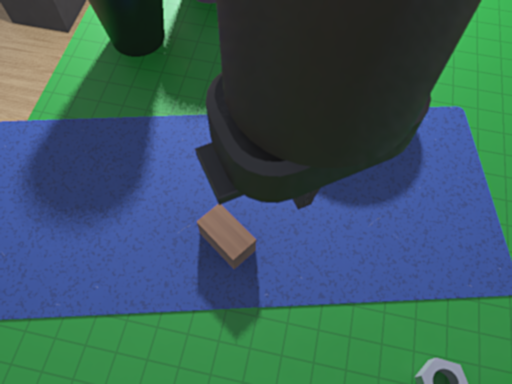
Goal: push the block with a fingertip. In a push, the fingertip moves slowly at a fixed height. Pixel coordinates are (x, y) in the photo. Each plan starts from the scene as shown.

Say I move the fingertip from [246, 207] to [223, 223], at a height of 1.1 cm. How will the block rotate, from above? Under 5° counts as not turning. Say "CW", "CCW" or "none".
CCW

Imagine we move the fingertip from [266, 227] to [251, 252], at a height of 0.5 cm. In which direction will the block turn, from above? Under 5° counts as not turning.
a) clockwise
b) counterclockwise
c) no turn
a

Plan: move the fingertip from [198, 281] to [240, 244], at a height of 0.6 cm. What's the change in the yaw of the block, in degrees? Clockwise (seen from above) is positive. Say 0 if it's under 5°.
-50

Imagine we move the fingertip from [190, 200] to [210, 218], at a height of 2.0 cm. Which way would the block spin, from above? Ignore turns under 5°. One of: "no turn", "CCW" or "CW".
no turn

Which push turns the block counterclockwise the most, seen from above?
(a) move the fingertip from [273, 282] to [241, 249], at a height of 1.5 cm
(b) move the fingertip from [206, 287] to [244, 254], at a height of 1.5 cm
(b)
